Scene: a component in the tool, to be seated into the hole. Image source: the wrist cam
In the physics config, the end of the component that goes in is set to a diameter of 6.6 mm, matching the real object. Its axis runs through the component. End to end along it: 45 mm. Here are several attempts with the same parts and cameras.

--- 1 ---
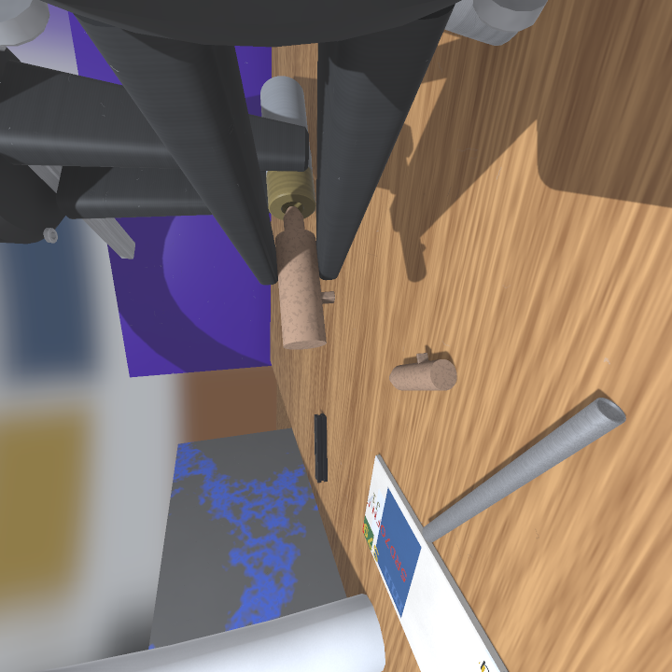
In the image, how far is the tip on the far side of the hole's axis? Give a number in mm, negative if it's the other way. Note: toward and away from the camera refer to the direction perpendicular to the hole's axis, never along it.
0
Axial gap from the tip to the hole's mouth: 0 mm

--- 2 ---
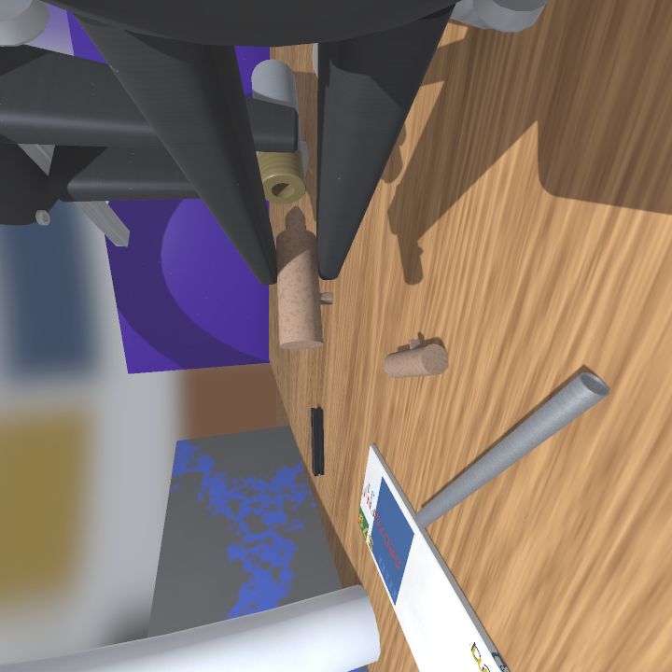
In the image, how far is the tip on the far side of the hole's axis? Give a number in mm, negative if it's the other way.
1
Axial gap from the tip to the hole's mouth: 7 mm

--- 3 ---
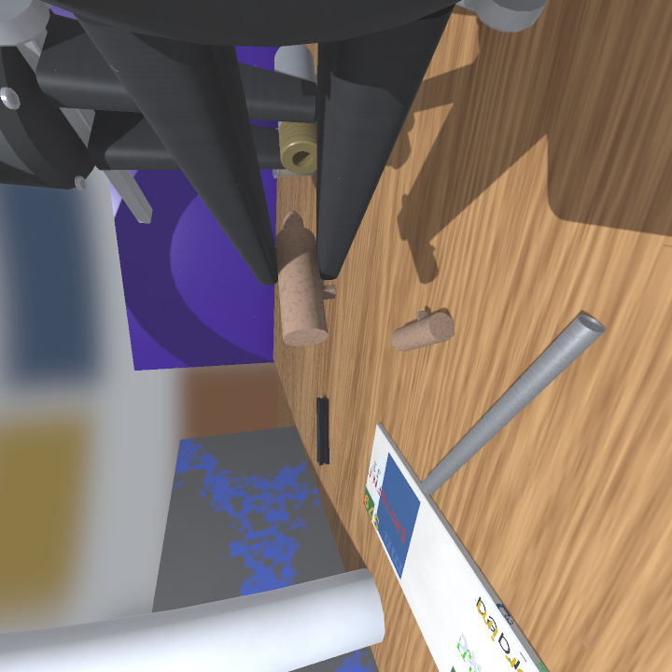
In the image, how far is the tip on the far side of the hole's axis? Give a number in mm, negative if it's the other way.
-1
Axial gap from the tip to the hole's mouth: 22 mm

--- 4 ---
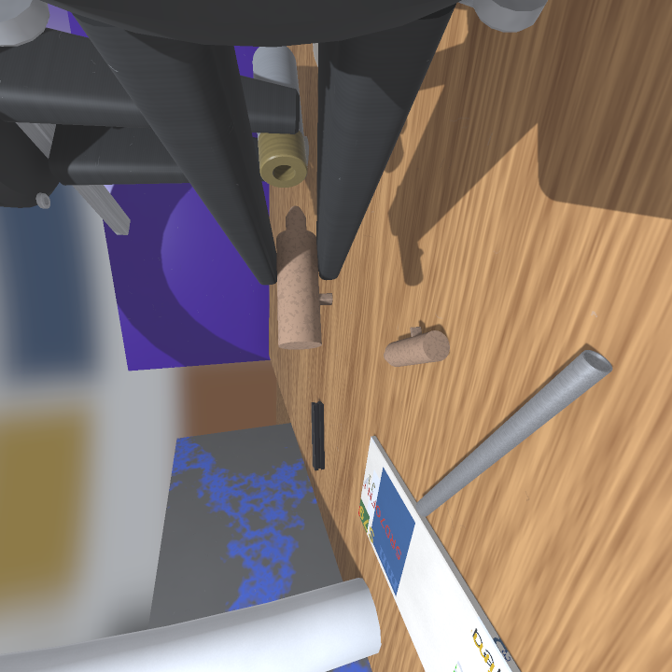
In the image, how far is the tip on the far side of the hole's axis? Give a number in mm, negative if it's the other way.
2
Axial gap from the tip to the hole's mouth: 12 mm

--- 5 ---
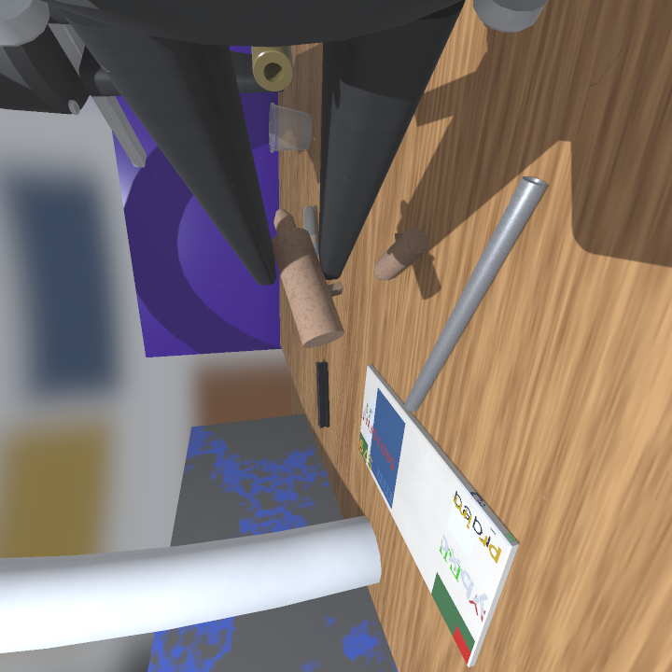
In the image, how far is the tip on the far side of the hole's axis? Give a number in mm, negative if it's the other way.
-1
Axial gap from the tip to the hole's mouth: 63 mm

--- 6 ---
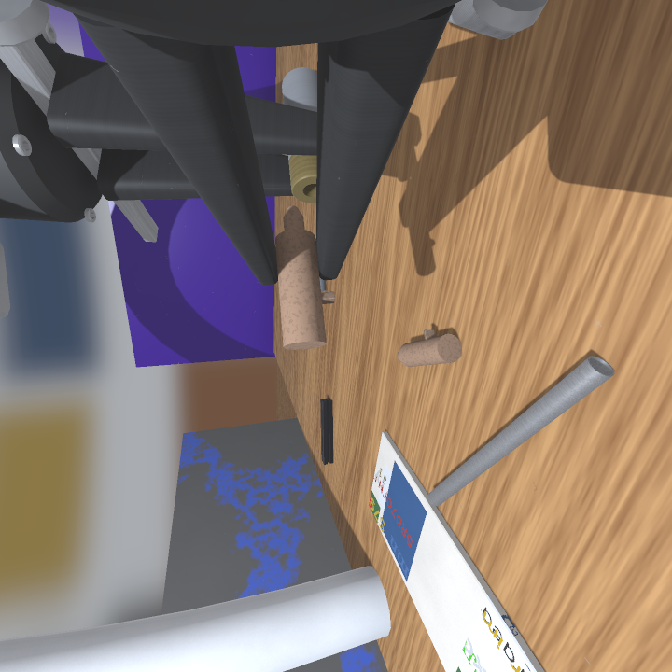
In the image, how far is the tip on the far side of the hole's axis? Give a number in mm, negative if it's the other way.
-7
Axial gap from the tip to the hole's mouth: 11 mm
